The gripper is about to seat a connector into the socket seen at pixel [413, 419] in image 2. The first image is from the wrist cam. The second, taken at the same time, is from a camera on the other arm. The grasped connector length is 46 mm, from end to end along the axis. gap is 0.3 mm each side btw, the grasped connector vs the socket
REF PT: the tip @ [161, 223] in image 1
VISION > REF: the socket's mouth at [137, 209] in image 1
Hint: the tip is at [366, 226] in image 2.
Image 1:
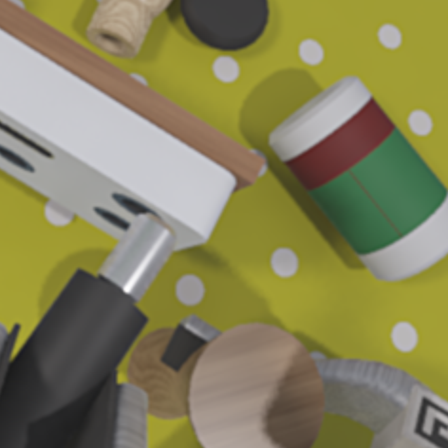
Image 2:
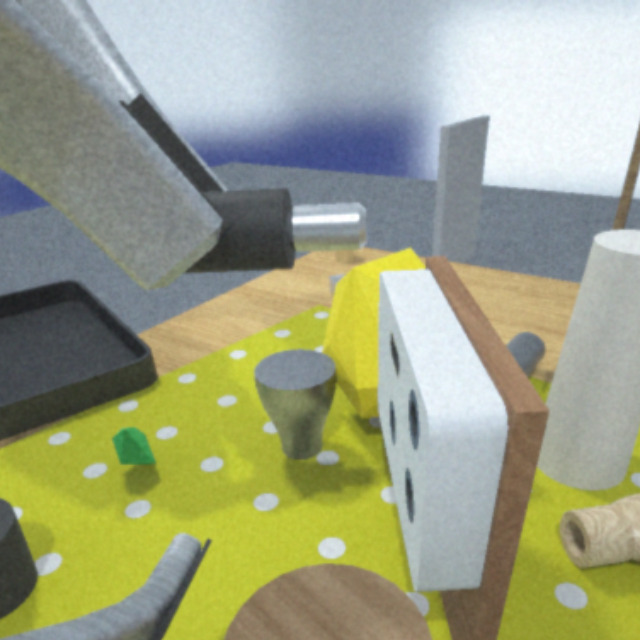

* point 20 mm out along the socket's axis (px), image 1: [94, 287]
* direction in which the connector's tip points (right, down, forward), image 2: [1.00, -0.02, -0.08]
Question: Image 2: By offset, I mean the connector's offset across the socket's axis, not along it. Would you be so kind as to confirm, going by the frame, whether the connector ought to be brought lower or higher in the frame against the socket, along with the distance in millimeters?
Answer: Lower, 38.8 mm
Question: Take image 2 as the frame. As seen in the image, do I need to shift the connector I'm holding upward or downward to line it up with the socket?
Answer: downward
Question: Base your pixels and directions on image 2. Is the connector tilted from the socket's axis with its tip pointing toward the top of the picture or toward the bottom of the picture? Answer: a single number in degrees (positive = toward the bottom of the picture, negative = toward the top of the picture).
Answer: 1.4
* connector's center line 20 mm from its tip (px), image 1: [90, 326]
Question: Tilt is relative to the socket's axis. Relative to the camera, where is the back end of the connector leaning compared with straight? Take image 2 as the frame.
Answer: Away from the camera
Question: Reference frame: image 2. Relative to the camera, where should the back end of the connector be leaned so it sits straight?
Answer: Toward the camera
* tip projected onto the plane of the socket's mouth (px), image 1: [189, 171]
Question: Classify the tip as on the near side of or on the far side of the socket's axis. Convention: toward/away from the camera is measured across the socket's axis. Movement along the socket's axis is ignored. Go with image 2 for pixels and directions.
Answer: near side
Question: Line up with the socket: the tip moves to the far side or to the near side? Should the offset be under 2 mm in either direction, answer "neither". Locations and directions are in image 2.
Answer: far side
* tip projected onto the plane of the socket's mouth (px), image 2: [423, 223]
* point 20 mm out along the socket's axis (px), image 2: [324, 424]
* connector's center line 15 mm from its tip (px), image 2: [284, 229]
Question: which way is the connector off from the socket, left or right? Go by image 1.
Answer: right
